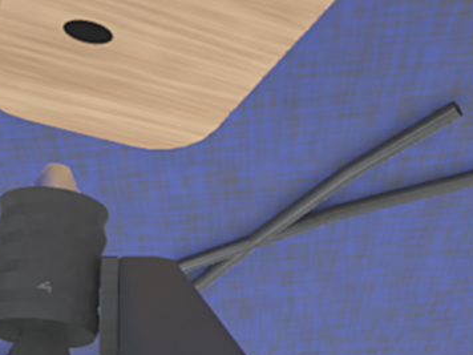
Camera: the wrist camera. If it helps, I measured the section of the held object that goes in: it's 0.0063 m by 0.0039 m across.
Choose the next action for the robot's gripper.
Move the held object 2.3 mm right and 3.5 mm to the near side. Then guide it straight in.

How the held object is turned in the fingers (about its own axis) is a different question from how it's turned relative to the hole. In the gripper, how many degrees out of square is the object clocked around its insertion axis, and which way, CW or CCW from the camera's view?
20° CW

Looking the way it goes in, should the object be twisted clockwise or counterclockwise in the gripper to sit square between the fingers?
It should be twisted counterclockwise in the gripper.

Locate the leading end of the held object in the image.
[58, 167]

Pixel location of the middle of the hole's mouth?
[88, 32]

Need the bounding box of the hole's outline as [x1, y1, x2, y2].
[62, 19, 113, 44]

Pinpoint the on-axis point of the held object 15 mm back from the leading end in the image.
[47, 273]

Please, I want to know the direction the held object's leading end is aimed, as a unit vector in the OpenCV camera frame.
[0.05, -0.92, 0.39]

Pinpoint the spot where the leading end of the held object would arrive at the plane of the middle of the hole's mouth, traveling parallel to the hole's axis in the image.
[70, 46]

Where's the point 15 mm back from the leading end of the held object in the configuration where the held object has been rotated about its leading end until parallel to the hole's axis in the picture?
[47, 273]

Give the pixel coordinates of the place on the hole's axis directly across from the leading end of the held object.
[76, 155]
